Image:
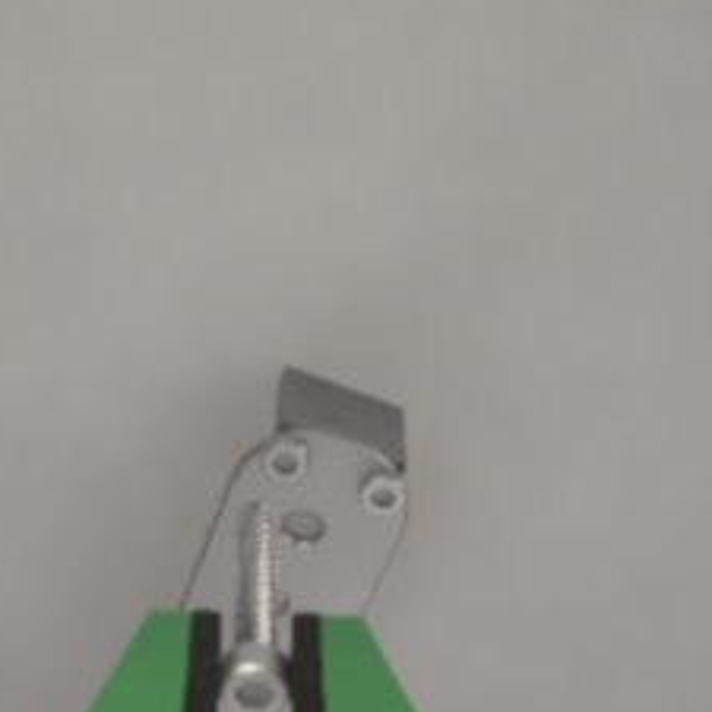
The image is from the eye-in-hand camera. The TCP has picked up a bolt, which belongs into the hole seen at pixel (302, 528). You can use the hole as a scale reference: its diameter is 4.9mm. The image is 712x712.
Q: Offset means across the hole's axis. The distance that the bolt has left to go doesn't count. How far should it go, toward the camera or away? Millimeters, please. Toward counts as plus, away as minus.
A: -29 mm

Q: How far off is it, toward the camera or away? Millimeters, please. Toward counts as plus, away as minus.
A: +29 mm

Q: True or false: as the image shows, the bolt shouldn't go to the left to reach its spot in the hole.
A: True

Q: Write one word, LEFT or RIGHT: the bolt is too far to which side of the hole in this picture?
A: LEFT

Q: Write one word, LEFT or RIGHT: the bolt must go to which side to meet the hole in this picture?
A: RIGHT

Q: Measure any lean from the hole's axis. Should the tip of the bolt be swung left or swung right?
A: It should be swung right.
